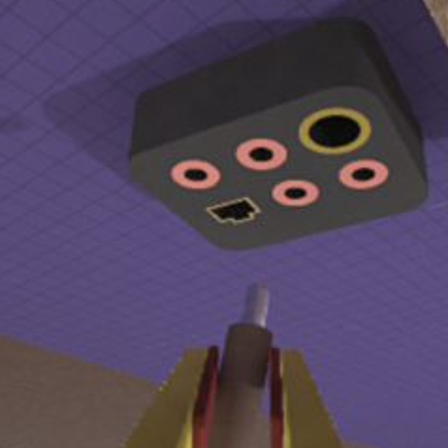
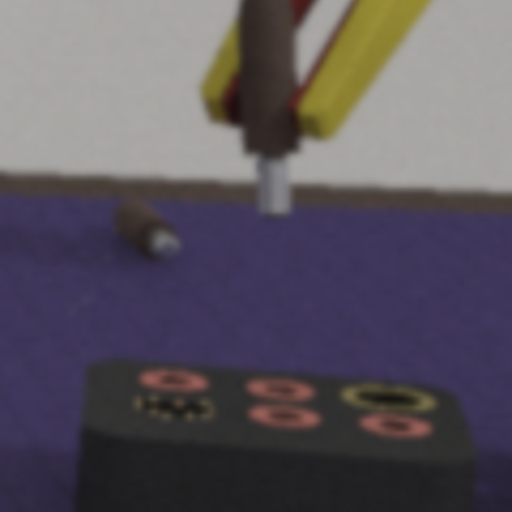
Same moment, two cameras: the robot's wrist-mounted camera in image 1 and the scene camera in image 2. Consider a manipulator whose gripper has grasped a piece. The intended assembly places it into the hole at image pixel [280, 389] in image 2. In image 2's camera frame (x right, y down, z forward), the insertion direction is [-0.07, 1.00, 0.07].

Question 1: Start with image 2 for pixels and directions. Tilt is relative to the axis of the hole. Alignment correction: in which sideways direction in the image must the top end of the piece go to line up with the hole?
Right
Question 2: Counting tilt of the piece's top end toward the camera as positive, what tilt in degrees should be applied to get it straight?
5.3°
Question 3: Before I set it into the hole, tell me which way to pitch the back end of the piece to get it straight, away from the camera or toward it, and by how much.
Toward the camera by 5.3°
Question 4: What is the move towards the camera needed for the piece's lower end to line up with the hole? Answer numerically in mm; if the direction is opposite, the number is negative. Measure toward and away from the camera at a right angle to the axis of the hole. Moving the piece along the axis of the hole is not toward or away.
-6.8
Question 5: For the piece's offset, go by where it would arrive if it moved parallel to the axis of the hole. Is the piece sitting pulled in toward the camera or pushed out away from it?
Pulled in toward the camera, 6.8 mm.
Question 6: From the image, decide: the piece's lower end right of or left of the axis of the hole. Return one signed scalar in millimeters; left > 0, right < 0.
3.3
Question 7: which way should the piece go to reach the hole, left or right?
right
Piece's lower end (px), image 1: (258, 288)
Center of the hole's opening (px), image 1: (261, 154)
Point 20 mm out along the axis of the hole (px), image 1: (259, 226)
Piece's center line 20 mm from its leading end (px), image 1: (243, 370)
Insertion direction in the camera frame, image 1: [0.02, -0.89, 0.45]
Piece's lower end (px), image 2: (274, 216)
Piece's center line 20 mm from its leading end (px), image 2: (269, 102)
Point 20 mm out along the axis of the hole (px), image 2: (289, 278)
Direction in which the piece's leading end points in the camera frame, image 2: [0.04, 1.00, -0.03]
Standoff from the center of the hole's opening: 32.1 mm
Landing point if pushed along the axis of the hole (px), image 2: (261, 397)
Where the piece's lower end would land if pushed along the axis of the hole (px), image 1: (261, 172)
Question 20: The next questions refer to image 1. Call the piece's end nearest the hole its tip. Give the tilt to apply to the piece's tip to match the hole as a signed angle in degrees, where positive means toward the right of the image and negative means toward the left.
-8.5°
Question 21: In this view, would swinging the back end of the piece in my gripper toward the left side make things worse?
Yes
